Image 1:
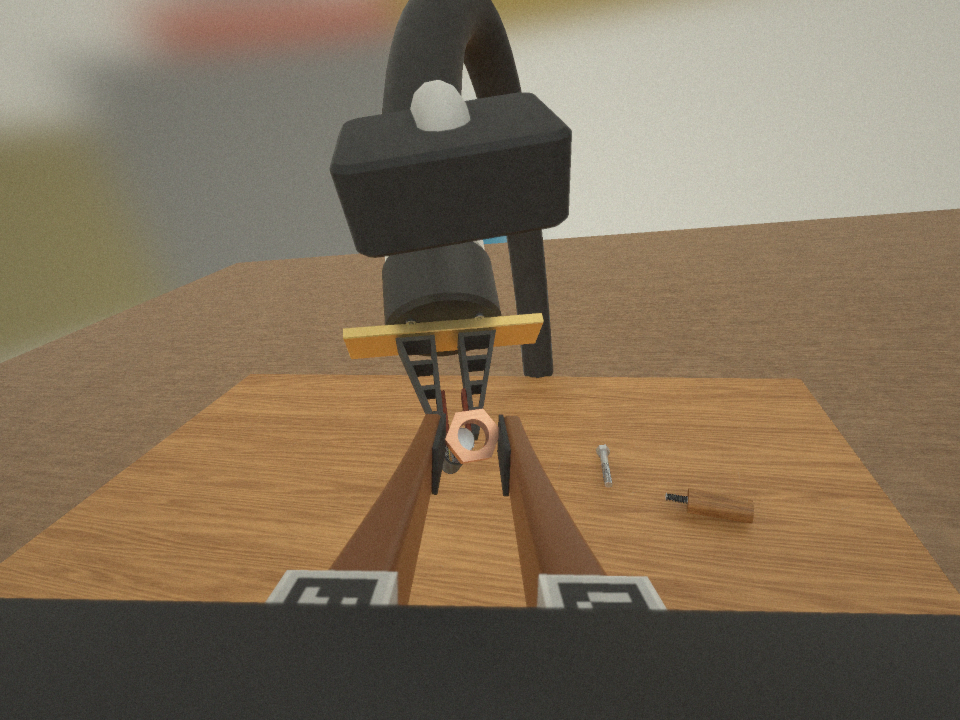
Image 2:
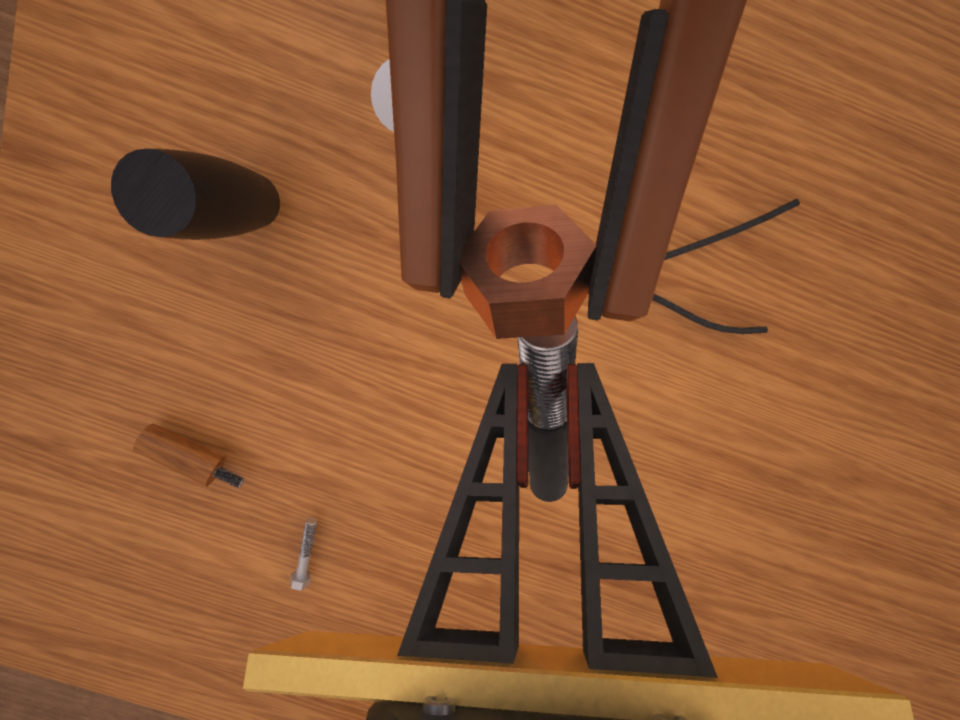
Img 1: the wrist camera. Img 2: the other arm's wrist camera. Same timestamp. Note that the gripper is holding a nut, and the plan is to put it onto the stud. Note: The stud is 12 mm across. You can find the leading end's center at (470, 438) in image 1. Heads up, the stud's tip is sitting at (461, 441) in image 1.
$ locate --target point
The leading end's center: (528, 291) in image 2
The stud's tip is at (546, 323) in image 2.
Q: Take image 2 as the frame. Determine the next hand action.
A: Shift the nut 3.2 mm to the right and 0.6 mm toward the viewer. Then guide it straight on.
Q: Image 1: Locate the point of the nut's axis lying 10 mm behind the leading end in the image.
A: (473, 434)
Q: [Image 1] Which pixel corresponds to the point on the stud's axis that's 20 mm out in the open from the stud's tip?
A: (464, 433)
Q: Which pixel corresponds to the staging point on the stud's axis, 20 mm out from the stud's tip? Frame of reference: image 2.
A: (546, 252)
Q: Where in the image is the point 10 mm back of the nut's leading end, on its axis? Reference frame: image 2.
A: (524, 252)
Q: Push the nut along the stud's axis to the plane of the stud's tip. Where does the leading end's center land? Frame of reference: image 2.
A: (530, 321)
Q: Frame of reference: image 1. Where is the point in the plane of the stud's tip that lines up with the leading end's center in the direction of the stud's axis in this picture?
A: (468, 441)
